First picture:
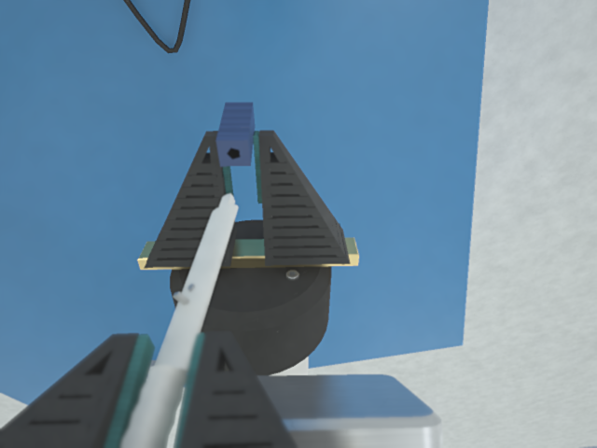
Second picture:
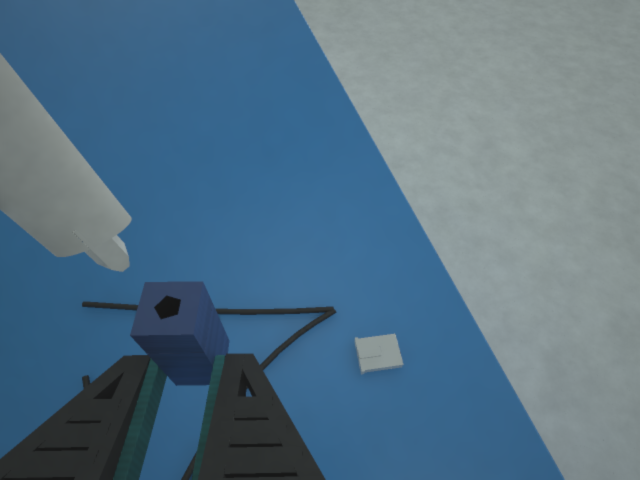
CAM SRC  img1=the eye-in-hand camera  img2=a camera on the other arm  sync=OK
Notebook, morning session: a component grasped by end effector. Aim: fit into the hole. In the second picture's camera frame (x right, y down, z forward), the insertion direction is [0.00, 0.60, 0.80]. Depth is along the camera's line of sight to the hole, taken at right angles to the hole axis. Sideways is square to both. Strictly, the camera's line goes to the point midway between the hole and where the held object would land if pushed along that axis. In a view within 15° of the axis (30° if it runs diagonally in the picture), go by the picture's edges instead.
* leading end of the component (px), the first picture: (230, 195)
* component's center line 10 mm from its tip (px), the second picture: (70, 211)
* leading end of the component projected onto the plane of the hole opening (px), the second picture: (165, 324)
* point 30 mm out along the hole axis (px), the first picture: (221, 223)

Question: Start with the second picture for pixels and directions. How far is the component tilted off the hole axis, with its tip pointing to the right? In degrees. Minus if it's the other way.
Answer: 6

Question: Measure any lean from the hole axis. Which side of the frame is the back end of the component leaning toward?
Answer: Left
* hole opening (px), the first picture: (233, 153)
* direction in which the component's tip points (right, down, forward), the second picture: [0.12, 0.58, 0.81]
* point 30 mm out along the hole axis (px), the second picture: (71, 158)
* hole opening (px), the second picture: (168, 307)

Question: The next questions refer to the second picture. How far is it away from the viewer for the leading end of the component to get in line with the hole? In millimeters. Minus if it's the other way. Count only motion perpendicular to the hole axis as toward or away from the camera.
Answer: 2

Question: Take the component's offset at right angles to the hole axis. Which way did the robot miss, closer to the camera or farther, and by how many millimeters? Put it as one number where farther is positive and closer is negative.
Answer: -2 mm

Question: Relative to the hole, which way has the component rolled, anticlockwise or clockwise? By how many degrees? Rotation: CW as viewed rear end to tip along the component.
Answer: 29° anticlockwise
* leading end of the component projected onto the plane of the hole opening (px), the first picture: (235, 161)
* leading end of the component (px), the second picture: (123, 265)
